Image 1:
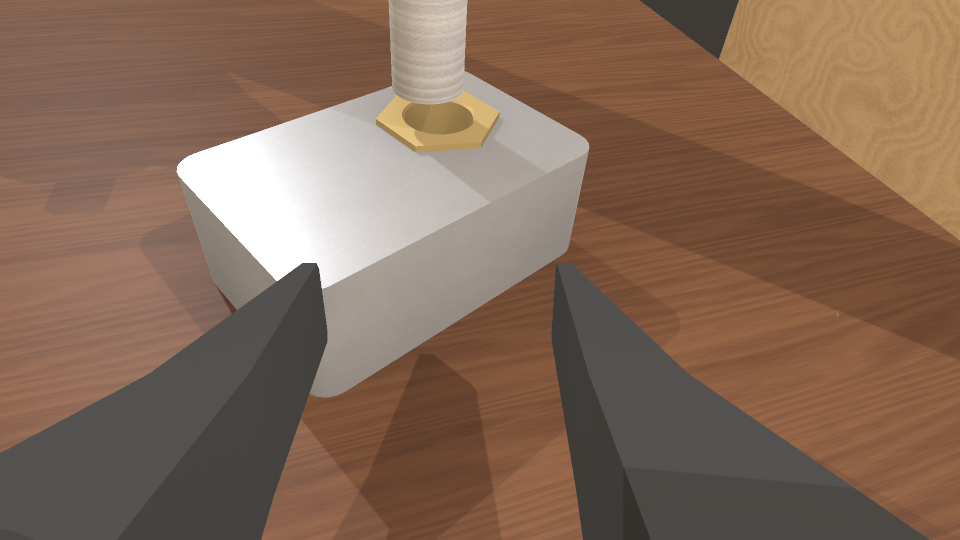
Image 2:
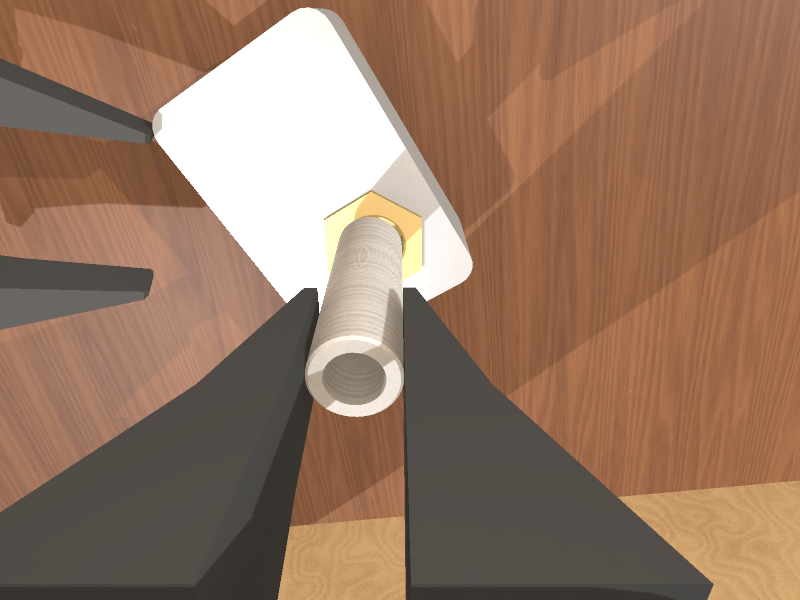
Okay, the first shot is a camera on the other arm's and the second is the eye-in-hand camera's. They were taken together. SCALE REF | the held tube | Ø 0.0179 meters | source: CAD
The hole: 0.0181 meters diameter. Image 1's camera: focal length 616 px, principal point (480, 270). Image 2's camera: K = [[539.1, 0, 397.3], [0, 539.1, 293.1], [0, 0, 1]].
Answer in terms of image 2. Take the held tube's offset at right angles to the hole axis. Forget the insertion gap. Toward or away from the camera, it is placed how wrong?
Too much toward the camera

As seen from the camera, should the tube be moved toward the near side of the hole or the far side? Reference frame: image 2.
far

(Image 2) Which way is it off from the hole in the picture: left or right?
Left
